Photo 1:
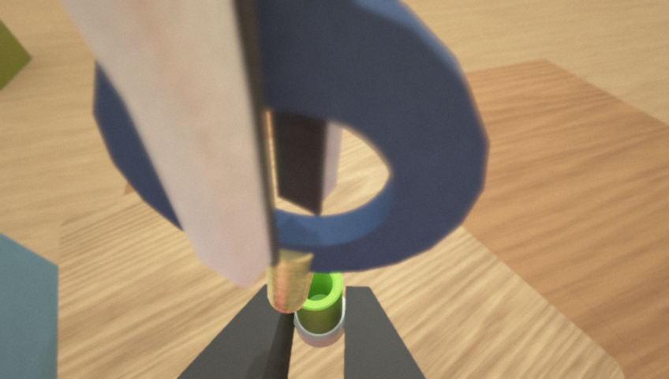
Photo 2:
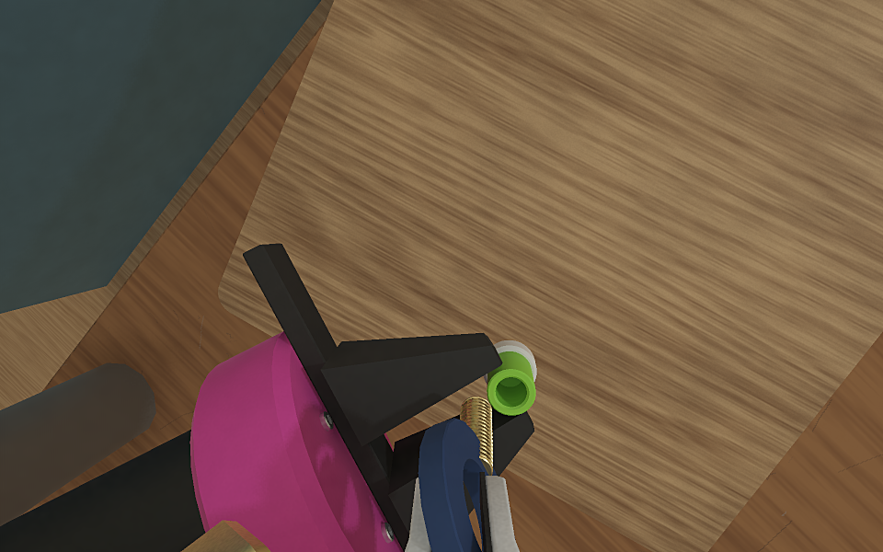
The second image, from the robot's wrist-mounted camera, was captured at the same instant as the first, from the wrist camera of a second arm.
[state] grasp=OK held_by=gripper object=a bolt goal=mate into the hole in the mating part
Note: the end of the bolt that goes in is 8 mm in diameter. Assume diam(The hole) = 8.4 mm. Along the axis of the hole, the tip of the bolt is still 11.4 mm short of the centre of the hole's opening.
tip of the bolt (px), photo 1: (288, 293)
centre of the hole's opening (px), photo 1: (316, 283)
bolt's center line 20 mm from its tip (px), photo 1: (293, 242)
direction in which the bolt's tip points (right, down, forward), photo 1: [-0.18, 0.64, 0.75]
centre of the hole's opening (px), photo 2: (511, 393)
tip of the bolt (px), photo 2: (476, 409)
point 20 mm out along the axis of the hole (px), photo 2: (513, 425)
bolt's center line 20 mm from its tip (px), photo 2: (474, 464)
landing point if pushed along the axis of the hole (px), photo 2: (477, 391)
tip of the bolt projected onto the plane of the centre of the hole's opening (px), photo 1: (295, 315)

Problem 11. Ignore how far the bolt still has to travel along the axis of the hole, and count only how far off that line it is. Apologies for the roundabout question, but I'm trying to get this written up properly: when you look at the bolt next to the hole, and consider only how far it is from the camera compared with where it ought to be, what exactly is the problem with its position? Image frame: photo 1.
It's too close to the camera

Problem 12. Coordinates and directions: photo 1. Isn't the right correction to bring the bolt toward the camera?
No

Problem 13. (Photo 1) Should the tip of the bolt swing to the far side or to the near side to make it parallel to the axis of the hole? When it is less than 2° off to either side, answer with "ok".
near side

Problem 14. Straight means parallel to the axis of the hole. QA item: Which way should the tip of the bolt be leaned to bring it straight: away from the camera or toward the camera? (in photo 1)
The tip should be leaned 8° toward the camera.

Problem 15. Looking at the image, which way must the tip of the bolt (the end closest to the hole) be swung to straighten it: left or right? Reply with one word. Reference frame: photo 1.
right

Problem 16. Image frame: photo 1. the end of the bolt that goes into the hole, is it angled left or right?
left

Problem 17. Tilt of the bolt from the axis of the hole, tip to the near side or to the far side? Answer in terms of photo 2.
near side
